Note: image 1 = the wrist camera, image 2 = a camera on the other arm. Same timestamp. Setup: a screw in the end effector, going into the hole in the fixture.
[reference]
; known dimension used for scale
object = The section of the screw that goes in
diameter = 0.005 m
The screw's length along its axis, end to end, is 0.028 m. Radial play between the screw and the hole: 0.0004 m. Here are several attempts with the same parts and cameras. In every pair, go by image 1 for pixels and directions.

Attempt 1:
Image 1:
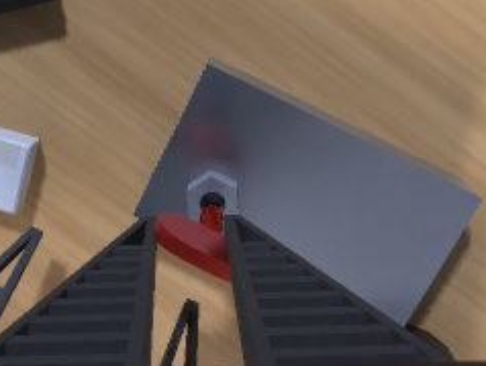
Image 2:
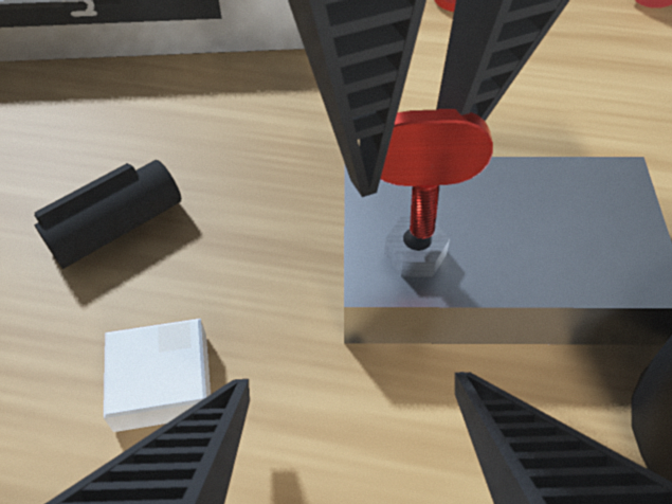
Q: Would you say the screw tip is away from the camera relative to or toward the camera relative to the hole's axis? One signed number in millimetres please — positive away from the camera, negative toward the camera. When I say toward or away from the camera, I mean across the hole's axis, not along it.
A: +1.1
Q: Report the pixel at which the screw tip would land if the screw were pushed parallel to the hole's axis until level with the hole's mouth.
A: [212, 209]

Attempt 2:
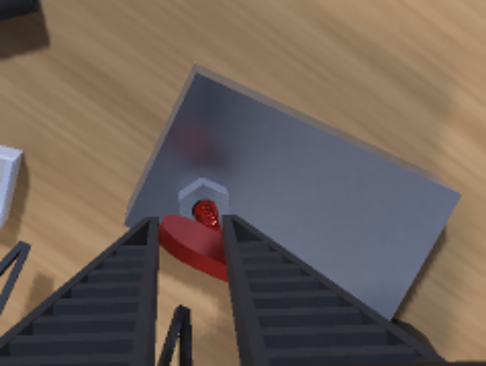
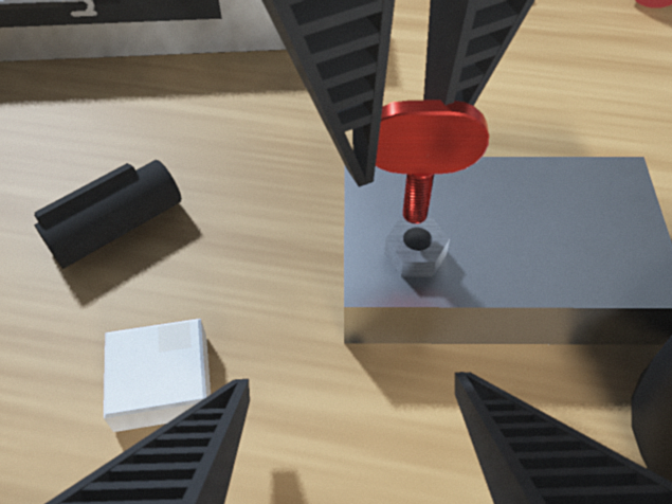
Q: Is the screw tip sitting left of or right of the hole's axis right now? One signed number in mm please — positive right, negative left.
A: +0.3
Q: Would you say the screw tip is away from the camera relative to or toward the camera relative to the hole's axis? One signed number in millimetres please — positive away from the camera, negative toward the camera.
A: -2.1
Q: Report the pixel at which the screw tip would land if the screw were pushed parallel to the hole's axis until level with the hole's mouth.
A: [205, 202]

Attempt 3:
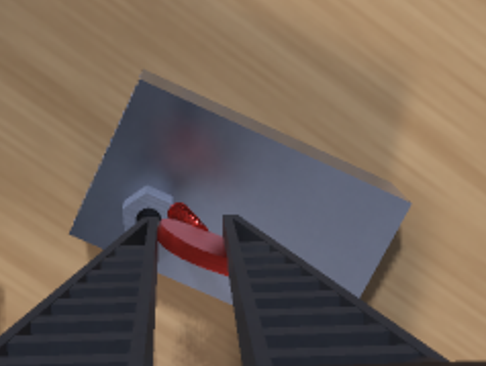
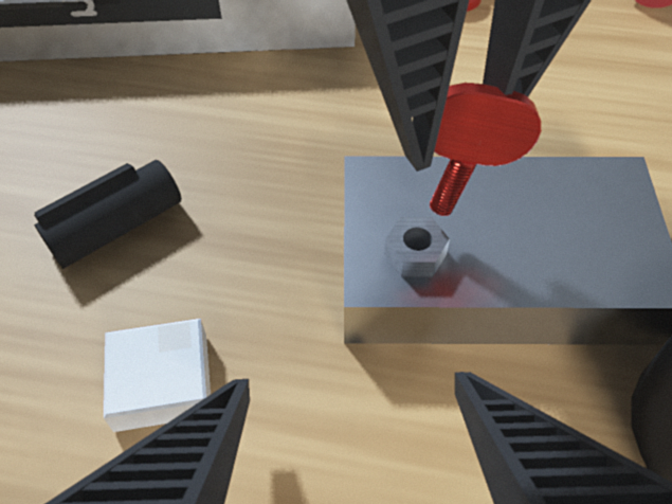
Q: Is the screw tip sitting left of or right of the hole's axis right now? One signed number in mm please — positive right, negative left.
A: +6.2
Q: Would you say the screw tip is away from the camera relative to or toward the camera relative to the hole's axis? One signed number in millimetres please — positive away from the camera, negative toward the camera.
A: -3.2
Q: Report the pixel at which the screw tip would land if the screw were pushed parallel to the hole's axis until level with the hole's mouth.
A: [178, 207]
